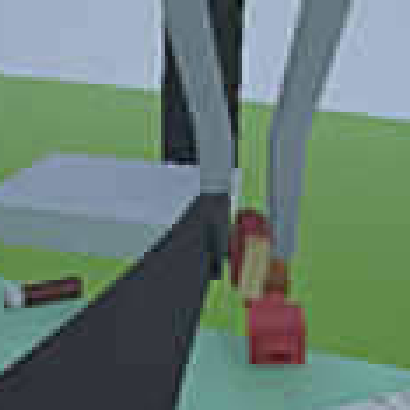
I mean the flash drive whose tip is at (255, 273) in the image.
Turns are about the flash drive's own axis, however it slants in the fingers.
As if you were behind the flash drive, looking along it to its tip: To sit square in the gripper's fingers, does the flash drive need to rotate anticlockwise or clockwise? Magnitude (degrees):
11 degrees clockwise
